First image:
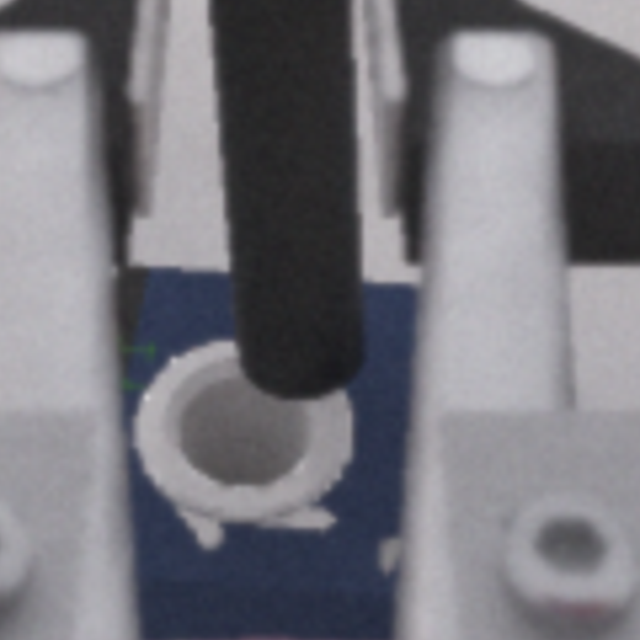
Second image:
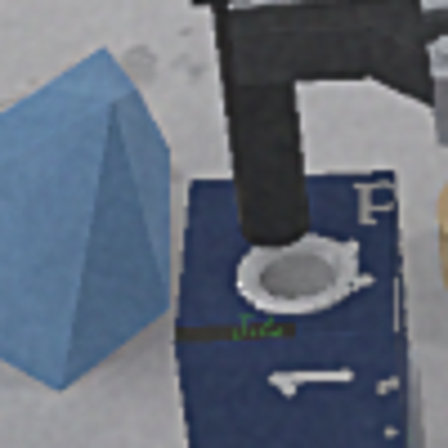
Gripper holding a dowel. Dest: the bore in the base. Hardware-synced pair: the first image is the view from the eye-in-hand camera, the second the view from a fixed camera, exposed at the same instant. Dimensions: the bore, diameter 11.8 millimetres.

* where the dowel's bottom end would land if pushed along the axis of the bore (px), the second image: (278, 253)
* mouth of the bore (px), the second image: (296, 270)
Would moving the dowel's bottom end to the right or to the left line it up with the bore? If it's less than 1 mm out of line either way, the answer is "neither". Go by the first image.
left
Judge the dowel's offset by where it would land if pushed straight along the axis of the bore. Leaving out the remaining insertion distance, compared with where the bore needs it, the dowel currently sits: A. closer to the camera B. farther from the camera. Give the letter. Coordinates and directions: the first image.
B
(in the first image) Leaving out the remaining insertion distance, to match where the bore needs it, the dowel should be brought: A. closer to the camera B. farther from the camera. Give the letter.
A
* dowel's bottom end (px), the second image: (275, 224)
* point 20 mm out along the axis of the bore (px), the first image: (243, 246)
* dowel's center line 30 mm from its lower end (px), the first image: (284, 70)
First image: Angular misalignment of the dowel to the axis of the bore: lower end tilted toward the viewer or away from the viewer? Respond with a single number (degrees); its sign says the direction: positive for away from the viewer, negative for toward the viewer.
-0.2
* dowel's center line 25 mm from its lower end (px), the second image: (260, 100)
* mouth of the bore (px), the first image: (244, 419)
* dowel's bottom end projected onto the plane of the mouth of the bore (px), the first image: (300, 395)
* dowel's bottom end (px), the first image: (301, 348)
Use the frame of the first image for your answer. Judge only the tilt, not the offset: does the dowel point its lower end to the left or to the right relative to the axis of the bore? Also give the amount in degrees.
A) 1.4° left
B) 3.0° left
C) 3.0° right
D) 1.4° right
C
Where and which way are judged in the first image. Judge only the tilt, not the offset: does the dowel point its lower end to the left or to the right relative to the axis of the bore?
right
